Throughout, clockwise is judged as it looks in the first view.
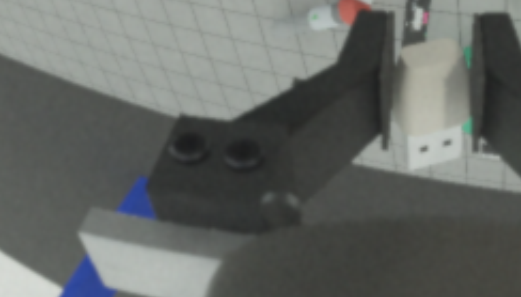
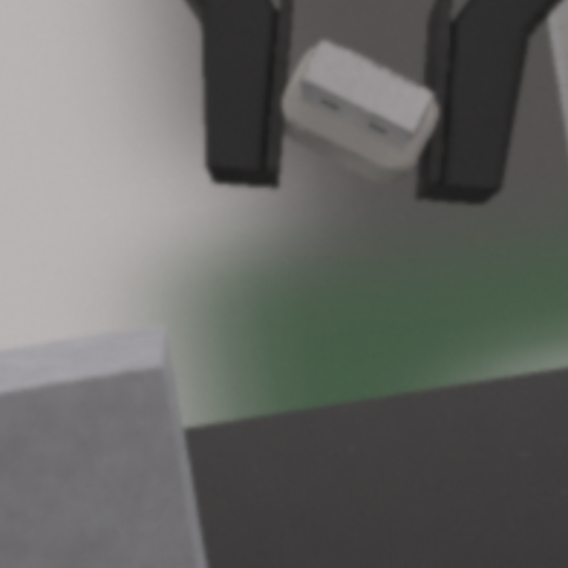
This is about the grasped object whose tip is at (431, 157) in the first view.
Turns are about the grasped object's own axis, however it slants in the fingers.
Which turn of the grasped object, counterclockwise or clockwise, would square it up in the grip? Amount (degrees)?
clockwise, 22°
